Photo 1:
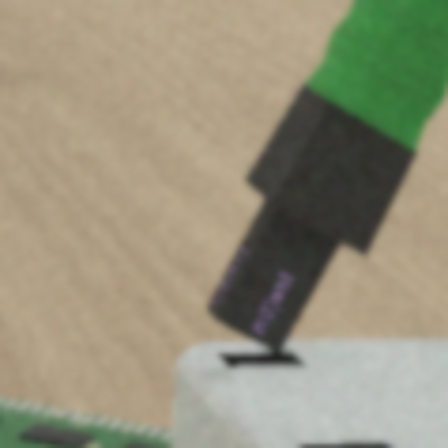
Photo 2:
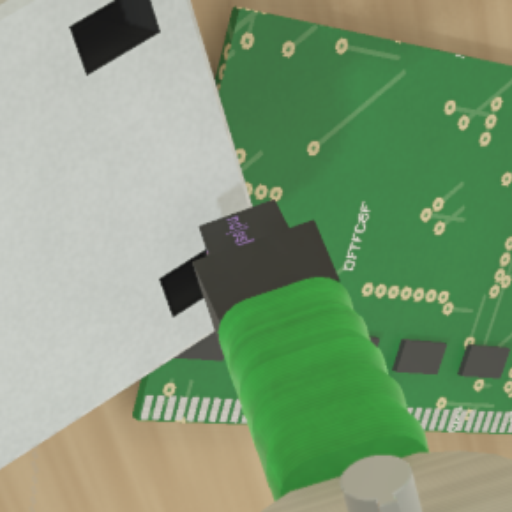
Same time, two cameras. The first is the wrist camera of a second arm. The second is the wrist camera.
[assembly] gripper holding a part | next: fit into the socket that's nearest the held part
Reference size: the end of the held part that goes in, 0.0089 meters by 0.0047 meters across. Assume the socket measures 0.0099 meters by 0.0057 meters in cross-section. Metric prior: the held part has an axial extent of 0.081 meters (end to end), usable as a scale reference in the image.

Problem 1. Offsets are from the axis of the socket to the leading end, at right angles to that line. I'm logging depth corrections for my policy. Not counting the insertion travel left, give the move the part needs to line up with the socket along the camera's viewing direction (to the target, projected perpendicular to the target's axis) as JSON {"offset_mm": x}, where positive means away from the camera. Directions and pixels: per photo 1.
{"offset_mm": 6.6}
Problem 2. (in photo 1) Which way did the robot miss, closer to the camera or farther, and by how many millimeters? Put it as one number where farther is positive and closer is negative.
-6.6 mm
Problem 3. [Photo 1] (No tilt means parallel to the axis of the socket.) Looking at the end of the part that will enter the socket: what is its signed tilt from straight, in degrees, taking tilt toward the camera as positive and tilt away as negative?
7°
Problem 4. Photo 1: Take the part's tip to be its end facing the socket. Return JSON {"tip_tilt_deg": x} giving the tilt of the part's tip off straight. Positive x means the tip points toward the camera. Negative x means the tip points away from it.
{"tip_tilt_deg": 7}
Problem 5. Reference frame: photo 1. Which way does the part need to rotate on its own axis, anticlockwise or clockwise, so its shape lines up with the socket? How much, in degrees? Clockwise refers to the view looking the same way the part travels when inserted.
1° anticlockwise
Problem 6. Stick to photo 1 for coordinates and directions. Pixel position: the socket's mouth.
(261, 359)
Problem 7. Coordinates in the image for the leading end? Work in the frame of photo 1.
(242, 332)
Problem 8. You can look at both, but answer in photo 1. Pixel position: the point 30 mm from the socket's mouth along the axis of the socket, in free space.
(283, 94)
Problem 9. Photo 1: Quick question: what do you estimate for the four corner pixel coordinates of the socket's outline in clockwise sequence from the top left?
(214, 352), (293, 351), (308, 366), (228, 367)
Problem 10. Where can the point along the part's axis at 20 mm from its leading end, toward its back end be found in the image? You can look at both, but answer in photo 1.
(330, 171)
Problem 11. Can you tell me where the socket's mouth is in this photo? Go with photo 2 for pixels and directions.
(199, 277)
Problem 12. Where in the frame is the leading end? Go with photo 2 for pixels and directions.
(241, 229)
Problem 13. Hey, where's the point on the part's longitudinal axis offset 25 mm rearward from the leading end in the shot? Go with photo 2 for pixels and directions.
(287, 334)
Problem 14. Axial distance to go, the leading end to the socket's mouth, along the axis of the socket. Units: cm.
0.50 cm
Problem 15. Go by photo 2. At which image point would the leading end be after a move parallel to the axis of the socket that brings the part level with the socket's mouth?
(216, 219)
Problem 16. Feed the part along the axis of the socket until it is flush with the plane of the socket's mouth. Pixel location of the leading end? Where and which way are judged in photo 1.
(238, 374)
